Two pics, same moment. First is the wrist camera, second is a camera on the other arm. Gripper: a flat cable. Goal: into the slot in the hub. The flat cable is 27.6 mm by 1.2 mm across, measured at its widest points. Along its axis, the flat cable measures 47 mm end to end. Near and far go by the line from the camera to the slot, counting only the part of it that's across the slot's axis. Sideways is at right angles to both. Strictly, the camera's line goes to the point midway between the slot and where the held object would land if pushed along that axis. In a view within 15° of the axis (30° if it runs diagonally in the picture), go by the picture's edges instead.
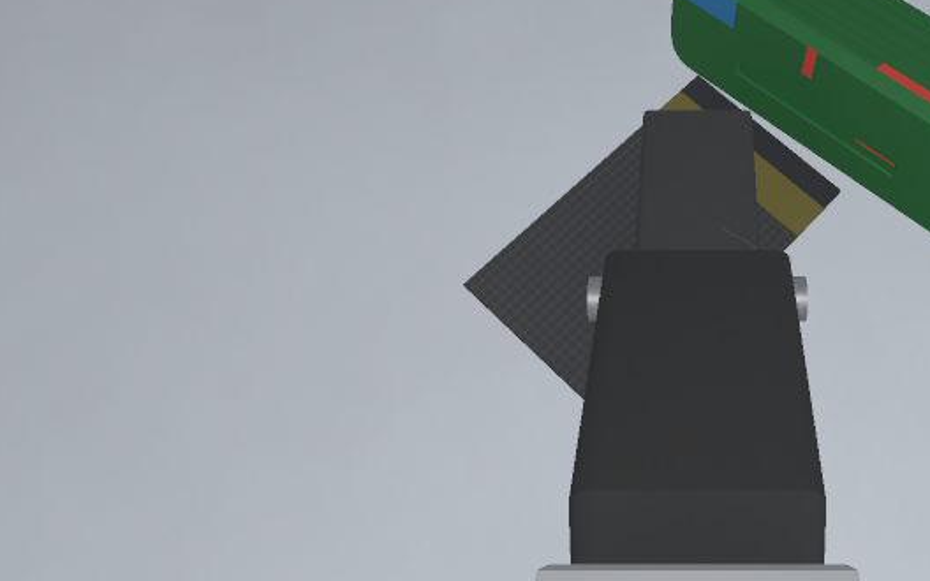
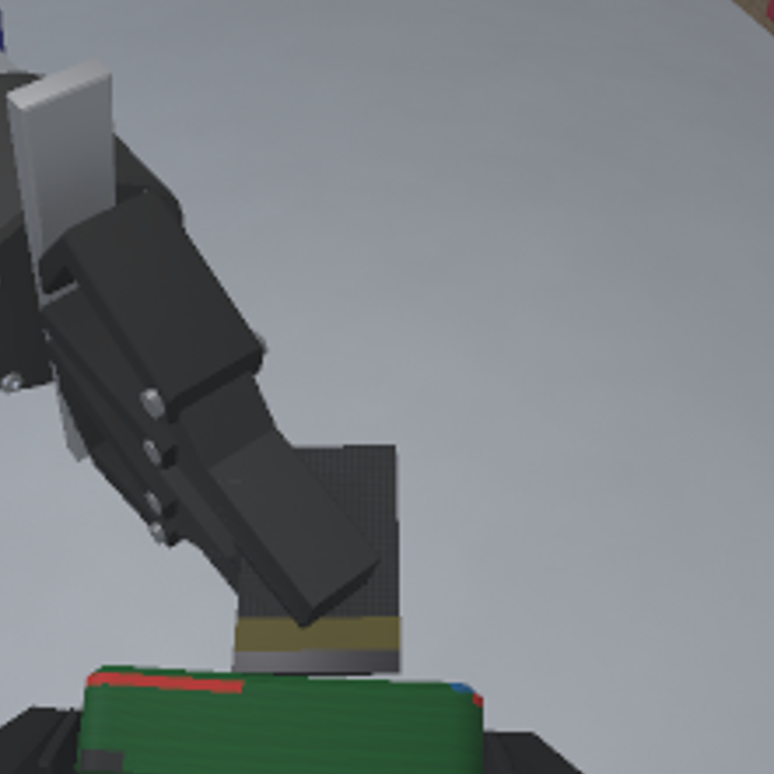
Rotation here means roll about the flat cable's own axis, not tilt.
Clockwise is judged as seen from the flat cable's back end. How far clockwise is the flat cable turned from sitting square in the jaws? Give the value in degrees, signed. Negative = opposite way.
+14
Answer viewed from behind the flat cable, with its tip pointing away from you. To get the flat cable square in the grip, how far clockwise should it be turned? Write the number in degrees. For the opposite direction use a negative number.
-14
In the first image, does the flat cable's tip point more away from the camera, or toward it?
Away
